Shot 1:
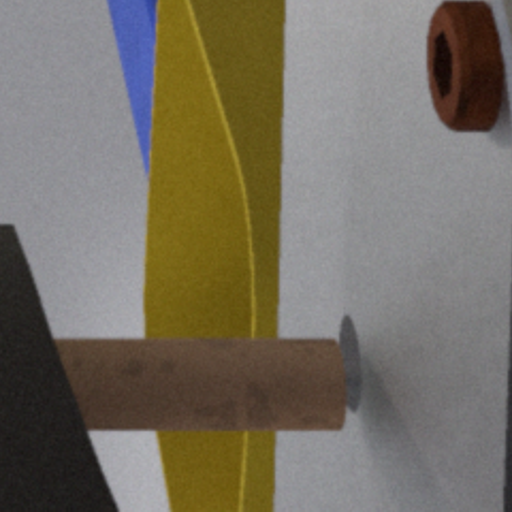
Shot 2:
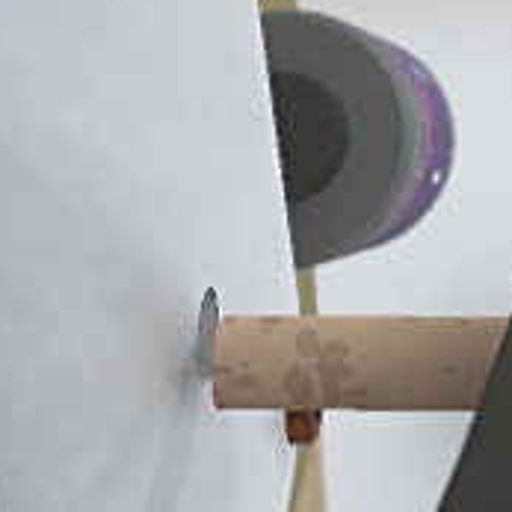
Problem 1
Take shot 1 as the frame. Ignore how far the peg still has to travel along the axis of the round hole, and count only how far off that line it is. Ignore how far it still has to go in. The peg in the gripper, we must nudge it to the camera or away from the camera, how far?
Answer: Away from the camera, 1.8 mm.

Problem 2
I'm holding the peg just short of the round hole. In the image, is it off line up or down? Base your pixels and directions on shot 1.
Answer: down

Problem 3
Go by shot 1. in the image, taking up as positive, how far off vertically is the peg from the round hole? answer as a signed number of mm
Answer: -1.2 mm
